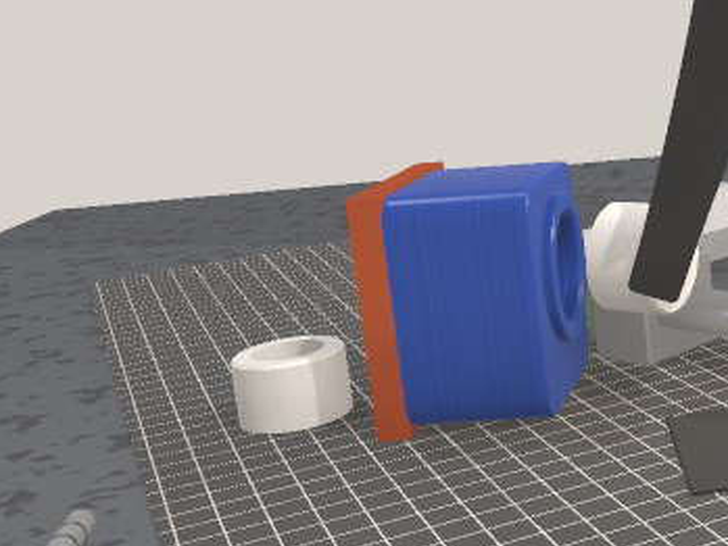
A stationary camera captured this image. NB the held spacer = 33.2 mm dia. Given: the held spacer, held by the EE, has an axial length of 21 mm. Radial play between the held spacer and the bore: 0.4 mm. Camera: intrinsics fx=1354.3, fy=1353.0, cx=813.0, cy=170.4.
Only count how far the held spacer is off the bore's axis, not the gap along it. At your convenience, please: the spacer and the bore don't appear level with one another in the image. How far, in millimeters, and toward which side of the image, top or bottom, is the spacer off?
Toward the top, 2.5 mm
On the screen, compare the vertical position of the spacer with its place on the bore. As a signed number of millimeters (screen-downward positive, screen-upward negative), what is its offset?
-2.5 mm
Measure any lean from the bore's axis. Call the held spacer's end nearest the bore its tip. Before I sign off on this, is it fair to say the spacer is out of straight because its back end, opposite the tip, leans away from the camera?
No
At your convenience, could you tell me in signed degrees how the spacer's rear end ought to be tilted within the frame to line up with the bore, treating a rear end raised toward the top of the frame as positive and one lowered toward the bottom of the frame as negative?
+8°
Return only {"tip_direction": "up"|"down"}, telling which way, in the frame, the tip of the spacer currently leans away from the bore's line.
{"tip_direction": "up"}
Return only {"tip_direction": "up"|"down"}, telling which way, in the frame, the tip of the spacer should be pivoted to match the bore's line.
{"tip_direction": "down"}
